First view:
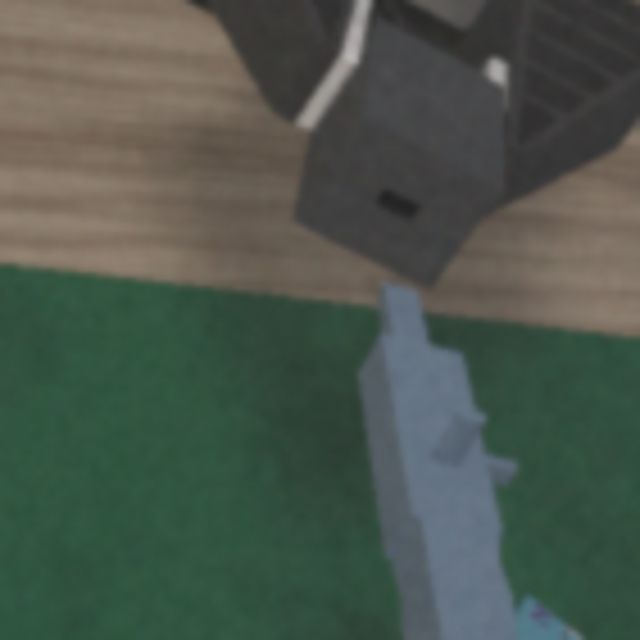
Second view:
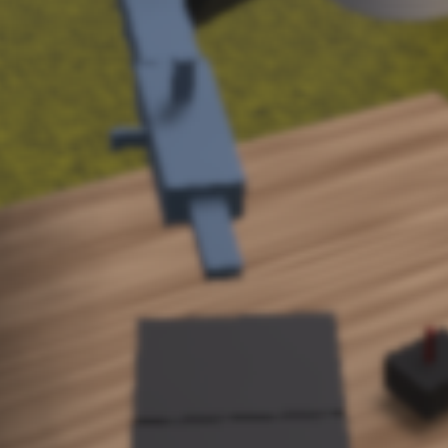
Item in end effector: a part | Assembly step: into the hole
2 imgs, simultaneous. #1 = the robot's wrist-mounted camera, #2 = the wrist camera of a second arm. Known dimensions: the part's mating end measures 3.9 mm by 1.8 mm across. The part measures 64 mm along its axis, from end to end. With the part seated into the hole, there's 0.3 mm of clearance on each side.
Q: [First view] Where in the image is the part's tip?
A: (397, 293)
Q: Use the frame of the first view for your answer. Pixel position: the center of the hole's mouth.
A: (397, 206)
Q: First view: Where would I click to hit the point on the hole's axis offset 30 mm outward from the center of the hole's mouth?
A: (380, 384)
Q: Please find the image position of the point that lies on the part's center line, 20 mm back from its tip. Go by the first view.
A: (423, 434)
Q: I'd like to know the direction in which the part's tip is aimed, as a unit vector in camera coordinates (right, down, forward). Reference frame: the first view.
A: [-0.17, -0.47, 0.87]
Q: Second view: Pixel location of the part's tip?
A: (224, 274)
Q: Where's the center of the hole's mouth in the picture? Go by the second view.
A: (238, 380)
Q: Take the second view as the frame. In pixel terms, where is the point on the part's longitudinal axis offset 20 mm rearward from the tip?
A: (189, 148)
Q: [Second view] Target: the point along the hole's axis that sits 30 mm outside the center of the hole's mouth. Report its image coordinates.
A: (233, 171)
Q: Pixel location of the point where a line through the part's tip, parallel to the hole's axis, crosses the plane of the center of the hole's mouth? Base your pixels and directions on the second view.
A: (226, 384)
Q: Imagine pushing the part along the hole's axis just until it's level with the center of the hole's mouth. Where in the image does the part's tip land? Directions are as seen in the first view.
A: (404, 213)
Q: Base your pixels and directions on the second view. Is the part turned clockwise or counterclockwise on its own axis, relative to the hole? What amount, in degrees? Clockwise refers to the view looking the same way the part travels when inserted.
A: Can't tell exactly from this view: somewhere between 20° clockwise and 11° counterclockwise. A closer look or another angle would help.
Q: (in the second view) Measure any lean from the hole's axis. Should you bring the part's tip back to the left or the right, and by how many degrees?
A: The left, 11°
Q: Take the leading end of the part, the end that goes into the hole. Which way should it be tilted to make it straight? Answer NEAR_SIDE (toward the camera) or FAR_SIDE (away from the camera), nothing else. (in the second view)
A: NEAR_SIDE
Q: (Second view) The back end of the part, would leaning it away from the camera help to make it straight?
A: Yes
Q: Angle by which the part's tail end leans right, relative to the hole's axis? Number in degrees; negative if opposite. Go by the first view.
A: 10
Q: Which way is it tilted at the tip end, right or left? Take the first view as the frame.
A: left
